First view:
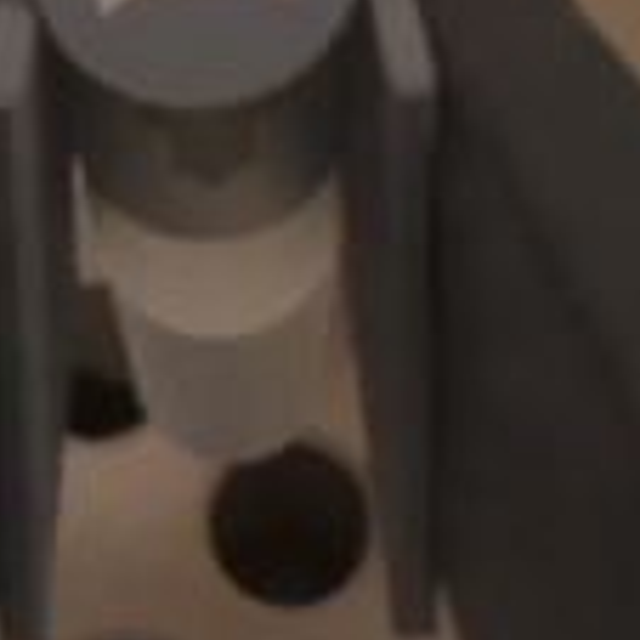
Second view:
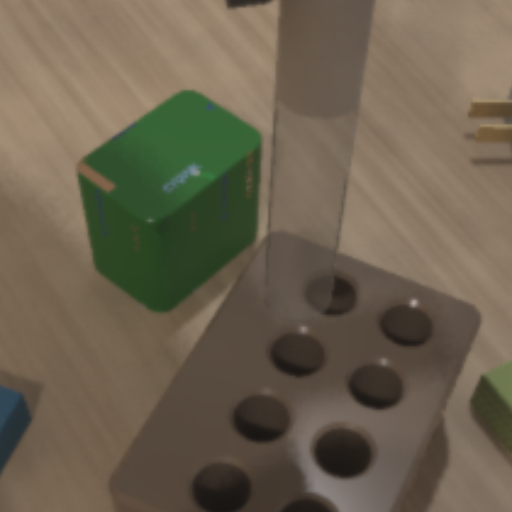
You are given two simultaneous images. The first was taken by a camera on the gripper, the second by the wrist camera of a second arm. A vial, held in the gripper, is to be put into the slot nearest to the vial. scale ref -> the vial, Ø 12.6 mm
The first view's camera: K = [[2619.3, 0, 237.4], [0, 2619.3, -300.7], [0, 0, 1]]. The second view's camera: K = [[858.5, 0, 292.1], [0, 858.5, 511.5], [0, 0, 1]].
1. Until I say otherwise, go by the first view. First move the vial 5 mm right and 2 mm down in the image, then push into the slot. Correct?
Not yet. Tilt the vial's top 4° up in the image, pivoting on its leading end. Then make that move, and push it straight in.
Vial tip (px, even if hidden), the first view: (229, 368)
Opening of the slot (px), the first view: (289, 520)
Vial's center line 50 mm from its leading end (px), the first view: (214, 176)
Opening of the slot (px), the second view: (261, 415)
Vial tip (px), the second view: (296, 299)
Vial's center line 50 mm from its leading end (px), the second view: (323, 38)
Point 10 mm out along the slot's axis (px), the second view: (263, 390)
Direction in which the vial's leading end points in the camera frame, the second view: [-0.07, 0.51, 0.86]
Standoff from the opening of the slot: 41 mm
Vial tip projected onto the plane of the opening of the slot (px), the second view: (283, 417)
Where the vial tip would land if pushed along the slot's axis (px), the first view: (230, 500)
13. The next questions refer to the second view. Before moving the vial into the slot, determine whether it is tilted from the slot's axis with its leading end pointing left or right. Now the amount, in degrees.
Right, 1°
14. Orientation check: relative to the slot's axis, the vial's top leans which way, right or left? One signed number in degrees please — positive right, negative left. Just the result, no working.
-1
